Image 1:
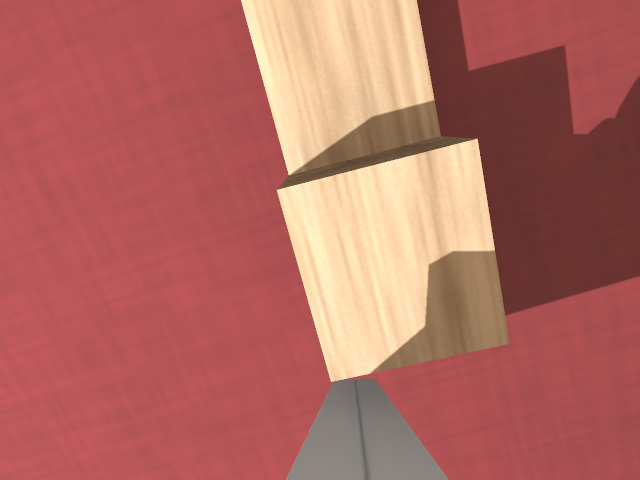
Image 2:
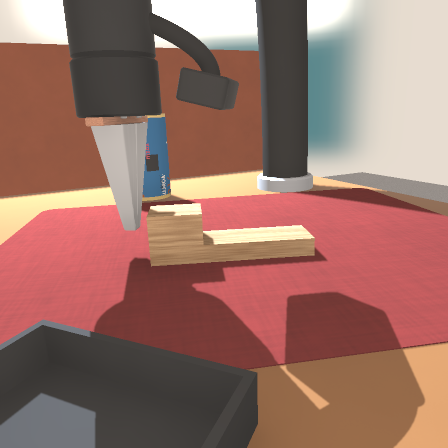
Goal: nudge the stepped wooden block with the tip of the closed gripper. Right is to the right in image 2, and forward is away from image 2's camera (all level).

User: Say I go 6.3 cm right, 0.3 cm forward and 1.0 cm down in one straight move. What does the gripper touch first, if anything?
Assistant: The stepped wooden block
